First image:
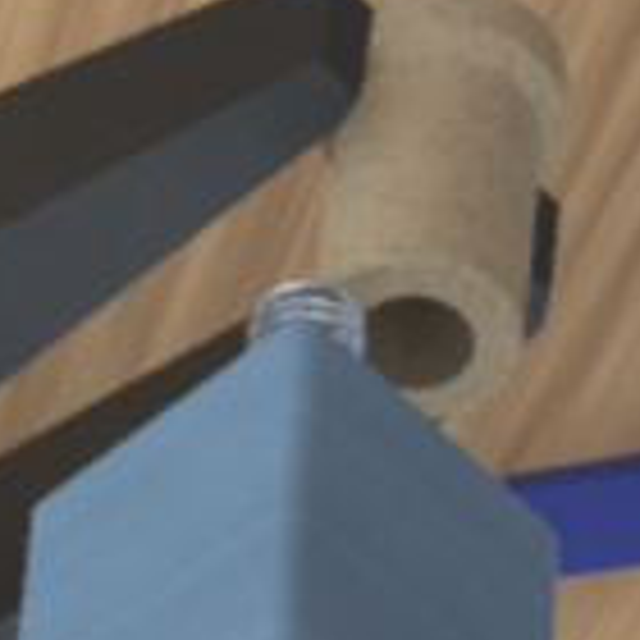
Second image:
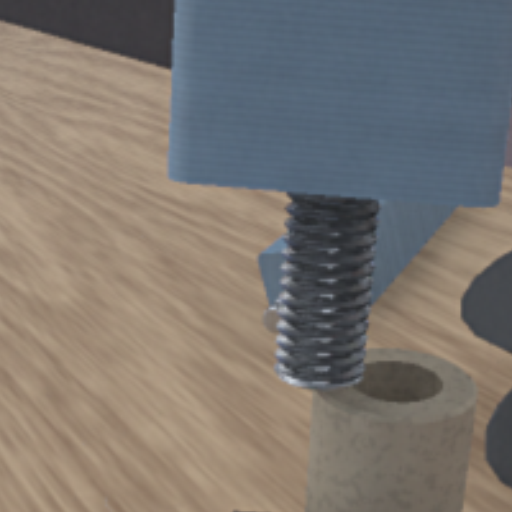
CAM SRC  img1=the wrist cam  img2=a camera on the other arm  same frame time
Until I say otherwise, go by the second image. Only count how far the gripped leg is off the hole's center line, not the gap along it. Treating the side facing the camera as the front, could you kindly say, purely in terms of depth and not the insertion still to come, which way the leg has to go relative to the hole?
Toward the back
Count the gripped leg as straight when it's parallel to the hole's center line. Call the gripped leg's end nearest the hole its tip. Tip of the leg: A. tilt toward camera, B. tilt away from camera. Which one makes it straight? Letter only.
B
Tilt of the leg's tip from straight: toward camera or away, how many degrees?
Toward, 4°
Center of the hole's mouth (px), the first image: [413, 343]
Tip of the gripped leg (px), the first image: [308, 323]
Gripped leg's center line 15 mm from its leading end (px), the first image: [296, 483]
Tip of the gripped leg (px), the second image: [318, 374]
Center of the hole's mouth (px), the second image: [395, 381]
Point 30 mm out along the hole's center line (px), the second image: [429, 34]
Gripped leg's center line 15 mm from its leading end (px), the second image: [333, 204]
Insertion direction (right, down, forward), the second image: [-0.04, 0.84, 0.54]
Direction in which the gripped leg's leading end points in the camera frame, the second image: [-0.06, 0.87, 0.48]
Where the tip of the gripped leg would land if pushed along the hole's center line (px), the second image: [317, 392]
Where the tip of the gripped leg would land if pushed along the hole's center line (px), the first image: [311, 306]
